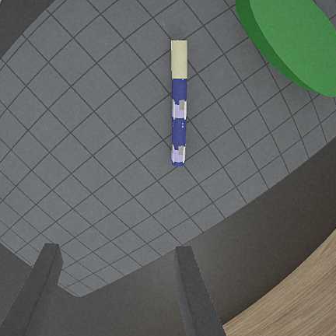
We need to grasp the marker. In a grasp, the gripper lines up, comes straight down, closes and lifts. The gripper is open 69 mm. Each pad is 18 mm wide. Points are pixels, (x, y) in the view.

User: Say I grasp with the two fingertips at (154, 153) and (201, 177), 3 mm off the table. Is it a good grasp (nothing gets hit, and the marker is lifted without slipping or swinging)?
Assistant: No
